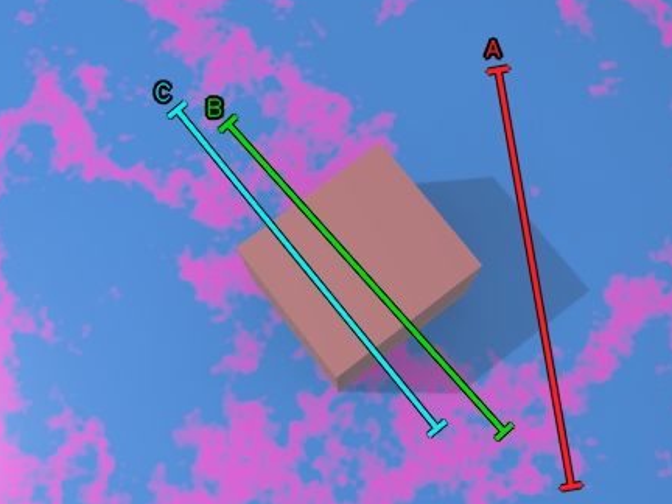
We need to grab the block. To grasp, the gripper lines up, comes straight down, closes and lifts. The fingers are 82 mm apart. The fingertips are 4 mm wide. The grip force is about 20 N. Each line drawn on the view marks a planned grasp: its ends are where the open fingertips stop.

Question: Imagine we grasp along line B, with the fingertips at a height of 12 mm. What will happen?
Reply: It's held firmly, and lifts cleanly.
